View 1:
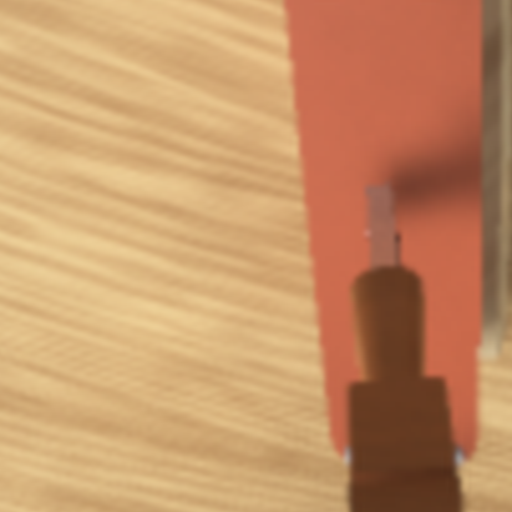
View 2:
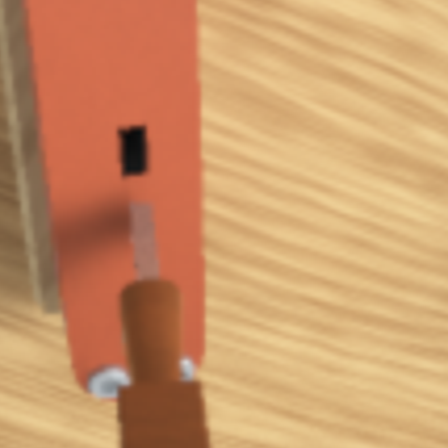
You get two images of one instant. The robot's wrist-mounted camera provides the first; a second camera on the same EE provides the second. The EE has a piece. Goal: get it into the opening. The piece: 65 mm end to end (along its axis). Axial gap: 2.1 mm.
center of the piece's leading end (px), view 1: (379, 207)
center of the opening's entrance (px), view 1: (385, 257)
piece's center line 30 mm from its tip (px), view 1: (397, 418)
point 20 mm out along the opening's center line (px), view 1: (370, 392)
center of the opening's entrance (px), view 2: (133, 151)
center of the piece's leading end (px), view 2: (142, 222)
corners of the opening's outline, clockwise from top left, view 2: (117, 128), (146, 124), (149, 173), (121, 177)
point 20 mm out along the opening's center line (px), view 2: (168, 253)
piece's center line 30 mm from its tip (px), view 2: (159, 410)
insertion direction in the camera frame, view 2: [-0.14, -0.41, 0.90]
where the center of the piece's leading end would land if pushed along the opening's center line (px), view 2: (138, 212)
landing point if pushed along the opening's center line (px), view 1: (380, 194)
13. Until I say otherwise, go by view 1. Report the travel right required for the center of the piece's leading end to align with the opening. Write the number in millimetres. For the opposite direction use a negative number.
1.3
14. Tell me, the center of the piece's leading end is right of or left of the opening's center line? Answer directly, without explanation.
left
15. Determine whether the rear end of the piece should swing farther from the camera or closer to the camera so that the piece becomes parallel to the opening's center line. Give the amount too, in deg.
farther, 3 degrees
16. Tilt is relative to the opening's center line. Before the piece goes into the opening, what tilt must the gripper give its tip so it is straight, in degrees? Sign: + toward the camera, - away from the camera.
+3°
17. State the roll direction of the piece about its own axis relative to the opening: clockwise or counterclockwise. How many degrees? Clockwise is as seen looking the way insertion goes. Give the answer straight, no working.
0 degrees
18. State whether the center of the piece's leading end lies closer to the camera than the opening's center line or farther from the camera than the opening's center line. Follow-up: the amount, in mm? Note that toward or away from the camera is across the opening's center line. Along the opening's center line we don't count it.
closer, 8.9 mm
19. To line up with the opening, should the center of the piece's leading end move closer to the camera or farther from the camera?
farther
